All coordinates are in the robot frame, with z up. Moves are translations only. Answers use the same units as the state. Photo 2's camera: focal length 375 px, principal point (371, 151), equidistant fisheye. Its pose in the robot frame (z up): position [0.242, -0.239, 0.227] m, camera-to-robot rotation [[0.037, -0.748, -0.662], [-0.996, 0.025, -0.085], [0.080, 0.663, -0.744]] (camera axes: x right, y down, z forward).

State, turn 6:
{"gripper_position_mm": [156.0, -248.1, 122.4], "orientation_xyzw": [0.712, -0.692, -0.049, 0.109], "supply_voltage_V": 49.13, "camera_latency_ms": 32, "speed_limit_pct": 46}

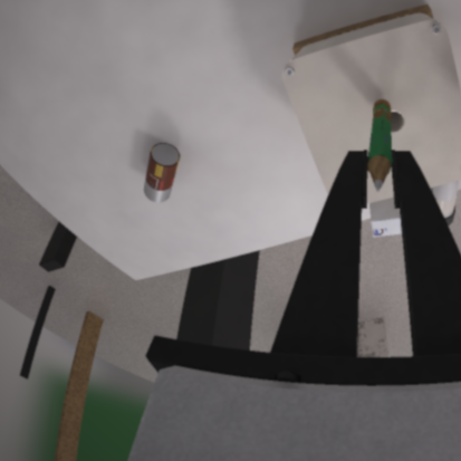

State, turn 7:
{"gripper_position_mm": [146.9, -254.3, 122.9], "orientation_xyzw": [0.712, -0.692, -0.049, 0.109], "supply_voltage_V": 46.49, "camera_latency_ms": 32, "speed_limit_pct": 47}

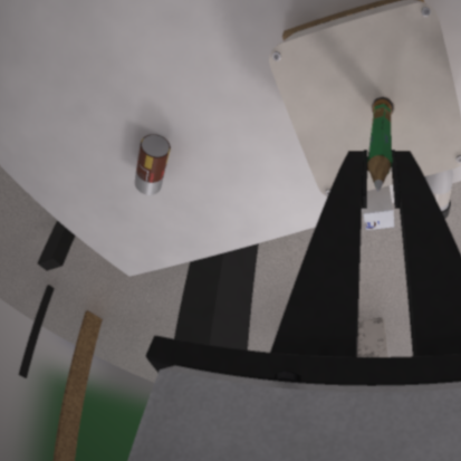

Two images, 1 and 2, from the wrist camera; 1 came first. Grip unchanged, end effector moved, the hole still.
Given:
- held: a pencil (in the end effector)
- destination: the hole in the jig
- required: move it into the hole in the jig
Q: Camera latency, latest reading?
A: 32 ms
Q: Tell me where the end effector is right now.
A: [146.9, -254.3, 122.9]
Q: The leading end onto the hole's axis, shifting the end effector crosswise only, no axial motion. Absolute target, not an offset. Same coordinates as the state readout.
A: [146.7, -254.8, 123.0]
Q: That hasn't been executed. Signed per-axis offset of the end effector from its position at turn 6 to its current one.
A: [-9.1, -6.2, 0.5]
